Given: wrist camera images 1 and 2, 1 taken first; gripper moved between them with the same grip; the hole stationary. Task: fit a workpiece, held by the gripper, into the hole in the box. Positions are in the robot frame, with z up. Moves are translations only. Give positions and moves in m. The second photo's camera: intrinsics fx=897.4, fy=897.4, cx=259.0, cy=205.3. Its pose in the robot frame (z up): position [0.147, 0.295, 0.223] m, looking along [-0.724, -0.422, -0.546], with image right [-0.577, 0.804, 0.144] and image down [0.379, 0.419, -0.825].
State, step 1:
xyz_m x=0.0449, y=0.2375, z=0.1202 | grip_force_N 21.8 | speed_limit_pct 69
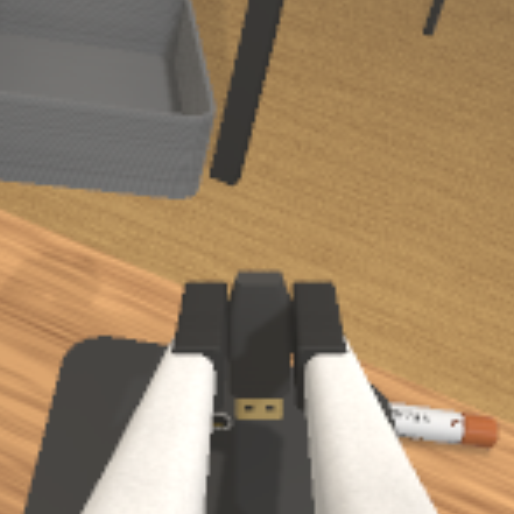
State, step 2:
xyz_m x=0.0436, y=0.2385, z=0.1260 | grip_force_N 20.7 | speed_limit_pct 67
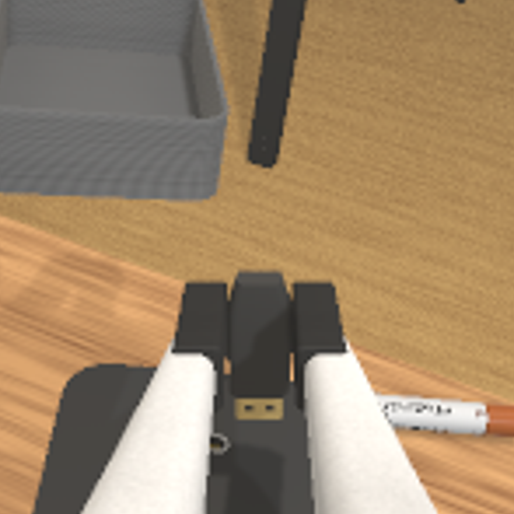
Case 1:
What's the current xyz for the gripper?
x=0.0436, y=0.2385, z=0.1260
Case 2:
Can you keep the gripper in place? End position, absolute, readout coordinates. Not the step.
x=0.0436, y=0.2385, z=0.1260
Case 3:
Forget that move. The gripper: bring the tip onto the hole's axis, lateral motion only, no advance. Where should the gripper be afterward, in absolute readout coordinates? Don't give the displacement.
x=0.0490, y=0.2309, z=0.1260
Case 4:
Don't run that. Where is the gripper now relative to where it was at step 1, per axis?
x=-0.0013, y=0.0010, z=0.0058
